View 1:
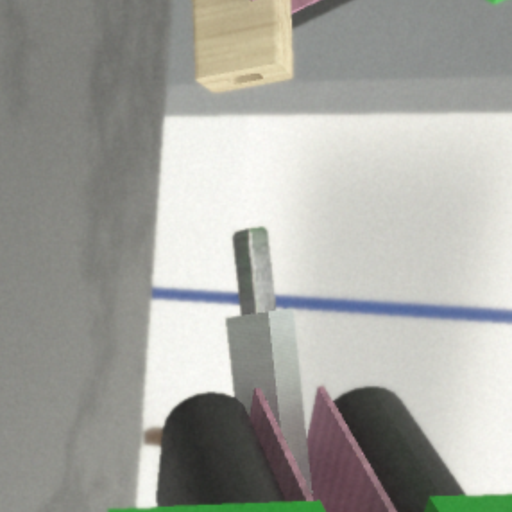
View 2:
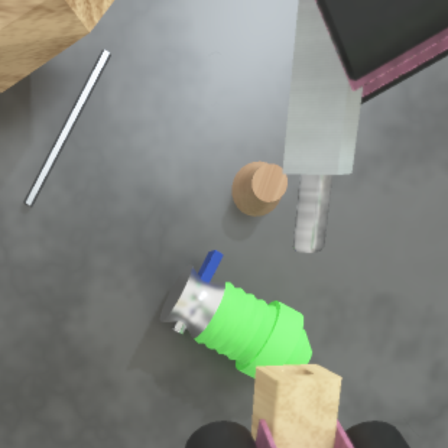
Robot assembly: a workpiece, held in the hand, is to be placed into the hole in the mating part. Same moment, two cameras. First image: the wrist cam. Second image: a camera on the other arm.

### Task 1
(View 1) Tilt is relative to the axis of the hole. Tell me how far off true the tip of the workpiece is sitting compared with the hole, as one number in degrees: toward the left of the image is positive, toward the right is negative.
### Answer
4°
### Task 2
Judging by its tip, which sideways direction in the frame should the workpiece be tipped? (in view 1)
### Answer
Right
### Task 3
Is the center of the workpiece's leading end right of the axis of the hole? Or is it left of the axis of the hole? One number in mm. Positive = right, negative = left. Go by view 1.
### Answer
-0.1
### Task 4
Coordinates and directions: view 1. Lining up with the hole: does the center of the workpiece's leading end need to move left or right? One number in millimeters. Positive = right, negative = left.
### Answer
+0.1
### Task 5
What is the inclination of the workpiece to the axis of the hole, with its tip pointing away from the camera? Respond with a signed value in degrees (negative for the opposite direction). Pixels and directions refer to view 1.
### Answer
0
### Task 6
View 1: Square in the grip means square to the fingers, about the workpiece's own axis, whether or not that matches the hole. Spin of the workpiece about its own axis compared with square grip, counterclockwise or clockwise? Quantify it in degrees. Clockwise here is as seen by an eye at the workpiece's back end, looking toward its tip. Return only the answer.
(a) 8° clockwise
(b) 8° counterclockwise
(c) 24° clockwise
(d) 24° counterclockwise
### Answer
c
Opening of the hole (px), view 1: (244, 78)
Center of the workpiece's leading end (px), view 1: (249, 228)
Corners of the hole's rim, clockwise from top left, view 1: (224, 78), (258, 72), (264, 78), (232, 84)
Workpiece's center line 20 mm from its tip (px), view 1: (266, 385)
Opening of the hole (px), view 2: (297, 372)
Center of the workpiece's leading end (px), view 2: (308, 251)
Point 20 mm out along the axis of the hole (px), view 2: (309, 236)
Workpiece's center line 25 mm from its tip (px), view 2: (329, 57)
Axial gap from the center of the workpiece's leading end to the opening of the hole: 18.0 mm
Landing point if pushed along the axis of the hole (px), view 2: (297, 371)
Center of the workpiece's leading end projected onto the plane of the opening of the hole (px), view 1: (244, 78)
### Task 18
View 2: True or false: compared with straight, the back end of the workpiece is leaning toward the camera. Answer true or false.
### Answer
true
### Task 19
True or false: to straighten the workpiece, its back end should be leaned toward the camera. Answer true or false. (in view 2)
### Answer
false
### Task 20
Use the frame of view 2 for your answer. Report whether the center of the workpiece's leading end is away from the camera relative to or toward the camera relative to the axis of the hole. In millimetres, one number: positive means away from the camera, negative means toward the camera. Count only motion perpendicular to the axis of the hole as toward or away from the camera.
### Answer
+0.1
